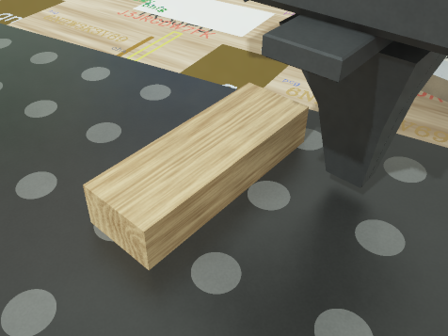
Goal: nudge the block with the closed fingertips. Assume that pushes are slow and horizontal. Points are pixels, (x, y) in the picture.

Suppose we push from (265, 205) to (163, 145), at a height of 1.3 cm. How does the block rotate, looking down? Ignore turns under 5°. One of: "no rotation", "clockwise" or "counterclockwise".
clockwise
